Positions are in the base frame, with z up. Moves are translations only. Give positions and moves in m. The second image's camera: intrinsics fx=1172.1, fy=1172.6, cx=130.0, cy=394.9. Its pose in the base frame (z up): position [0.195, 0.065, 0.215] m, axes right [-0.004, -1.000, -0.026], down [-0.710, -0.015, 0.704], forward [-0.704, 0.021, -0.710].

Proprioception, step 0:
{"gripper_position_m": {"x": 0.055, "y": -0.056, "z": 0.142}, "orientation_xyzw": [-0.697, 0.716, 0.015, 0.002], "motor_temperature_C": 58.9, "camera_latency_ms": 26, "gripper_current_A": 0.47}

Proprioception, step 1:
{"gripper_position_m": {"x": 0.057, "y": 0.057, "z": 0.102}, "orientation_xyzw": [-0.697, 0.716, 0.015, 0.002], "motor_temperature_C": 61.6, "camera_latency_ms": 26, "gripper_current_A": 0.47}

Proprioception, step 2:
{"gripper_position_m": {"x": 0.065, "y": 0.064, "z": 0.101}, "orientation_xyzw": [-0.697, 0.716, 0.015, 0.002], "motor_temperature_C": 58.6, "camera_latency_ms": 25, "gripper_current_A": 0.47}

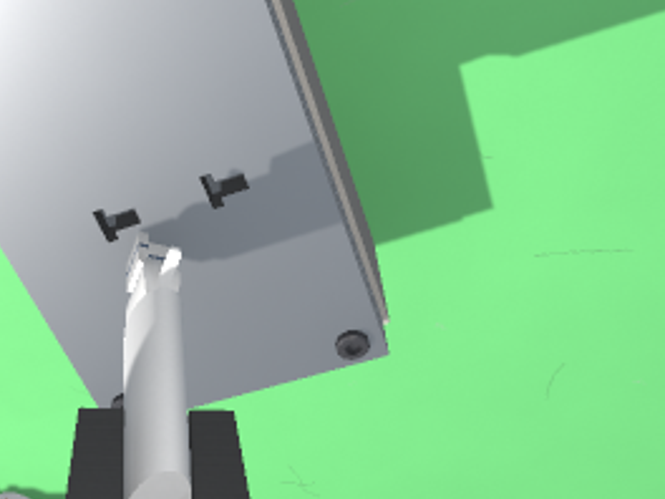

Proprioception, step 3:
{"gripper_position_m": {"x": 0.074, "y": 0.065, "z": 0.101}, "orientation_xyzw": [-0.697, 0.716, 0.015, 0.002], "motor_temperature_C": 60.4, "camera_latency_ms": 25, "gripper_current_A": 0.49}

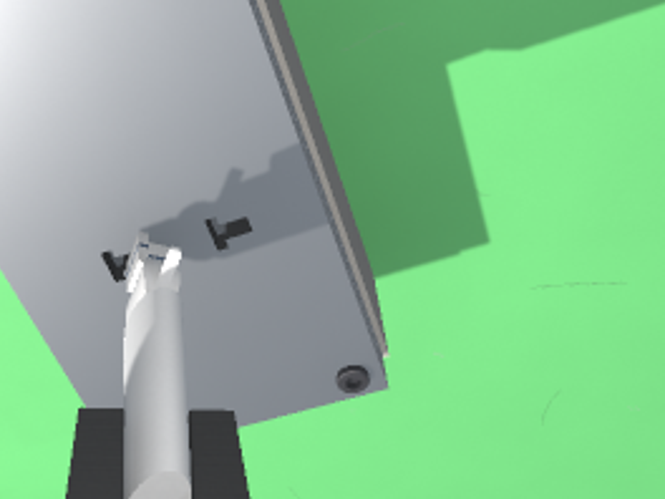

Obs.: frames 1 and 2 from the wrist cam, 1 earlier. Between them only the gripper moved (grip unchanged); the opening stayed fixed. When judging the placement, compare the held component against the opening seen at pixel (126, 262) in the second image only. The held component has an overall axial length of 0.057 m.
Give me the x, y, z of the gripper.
{"x": 0.074, "y": 0.065, "z": 0.101}
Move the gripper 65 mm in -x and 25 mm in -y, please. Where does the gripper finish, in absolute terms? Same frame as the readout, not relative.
{"x": 0.009, "y": 0.040, "z": 0.101}
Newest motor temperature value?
60.4 C
